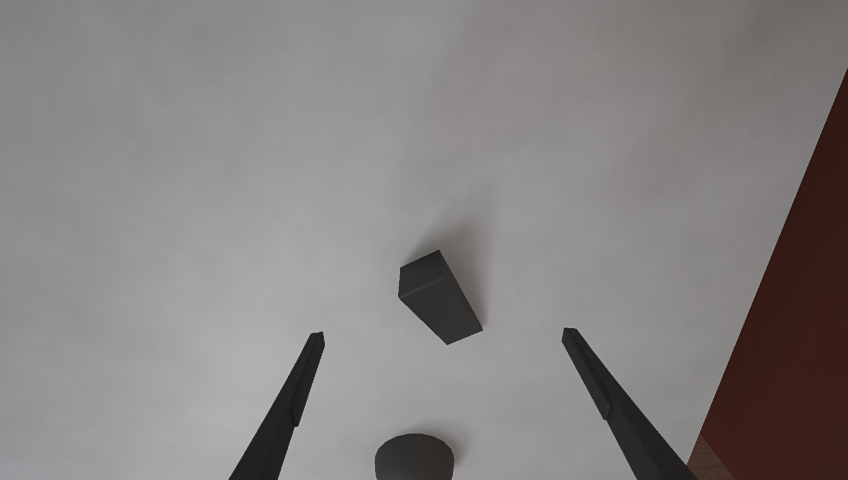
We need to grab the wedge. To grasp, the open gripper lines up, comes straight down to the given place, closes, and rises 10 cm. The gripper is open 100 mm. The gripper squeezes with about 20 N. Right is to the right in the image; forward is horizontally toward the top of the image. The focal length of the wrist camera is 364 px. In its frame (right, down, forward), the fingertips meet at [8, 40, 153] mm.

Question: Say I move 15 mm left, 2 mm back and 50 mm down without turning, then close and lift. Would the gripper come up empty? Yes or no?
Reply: Yes
